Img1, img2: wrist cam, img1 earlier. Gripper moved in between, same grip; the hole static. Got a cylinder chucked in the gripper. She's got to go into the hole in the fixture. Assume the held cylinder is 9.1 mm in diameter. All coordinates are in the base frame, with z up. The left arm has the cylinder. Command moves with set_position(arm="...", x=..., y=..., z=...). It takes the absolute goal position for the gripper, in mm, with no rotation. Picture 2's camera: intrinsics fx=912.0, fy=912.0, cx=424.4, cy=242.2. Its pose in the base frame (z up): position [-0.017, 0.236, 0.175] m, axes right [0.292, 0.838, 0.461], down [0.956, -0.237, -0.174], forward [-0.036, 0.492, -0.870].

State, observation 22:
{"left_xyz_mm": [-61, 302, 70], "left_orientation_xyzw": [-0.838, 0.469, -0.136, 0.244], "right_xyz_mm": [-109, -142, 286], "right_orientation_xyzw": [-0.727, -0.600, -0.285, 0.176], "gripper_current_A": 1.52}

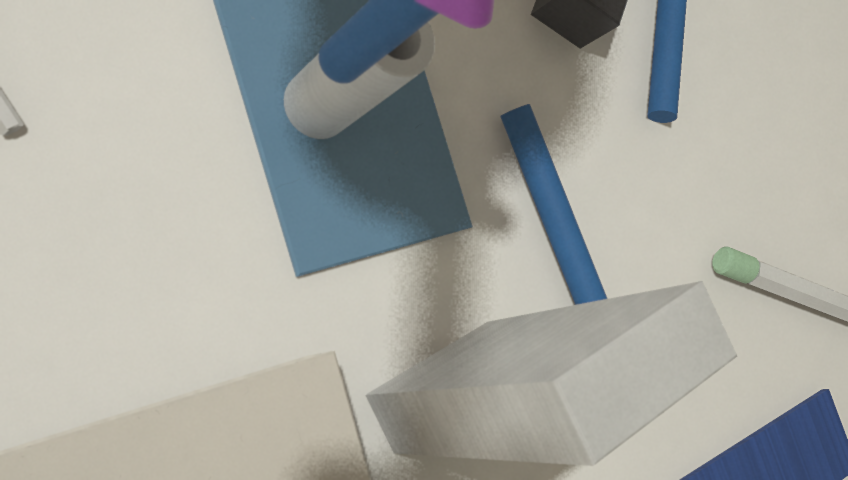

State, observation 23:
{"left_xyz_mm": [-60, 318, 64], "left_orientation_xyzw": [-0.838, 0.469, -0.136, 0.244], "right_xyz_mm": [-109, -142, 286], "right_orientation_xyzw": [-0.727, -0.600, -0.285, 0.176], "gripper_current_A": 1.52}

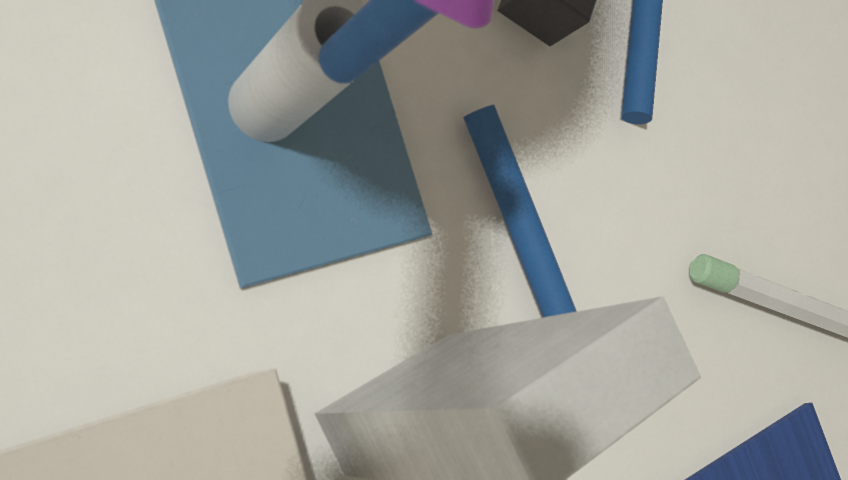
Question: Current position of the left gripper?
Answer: [-60, 318, 64]
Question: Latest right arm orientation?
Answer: [-0.727, -0.600, -0.285, 0.176]
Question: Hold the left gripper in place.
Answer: set_position(arm="left", x=-60, y=318, z=64)
